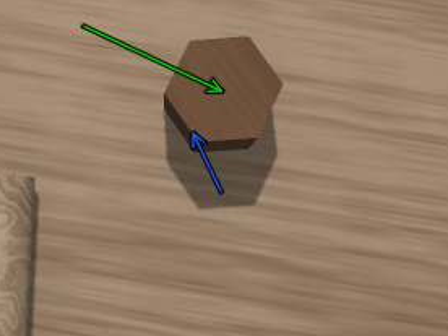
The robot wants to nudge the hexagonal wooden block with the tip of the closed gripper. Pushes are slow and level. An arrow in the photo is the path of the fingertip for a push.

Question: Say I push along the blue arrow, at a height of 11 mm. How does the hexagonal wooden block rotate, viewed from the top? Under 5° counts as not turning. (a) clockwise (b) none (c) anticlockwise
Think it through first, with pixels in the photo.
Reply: The push goes from (221, 191) to (193, 133).
In the photo, it goes mostly up.
The center of mass is at (220, 97).
The push's line passes left of the center of mass.
Pushing up, left of the center of mass, turns it clockwise.
Answer: a
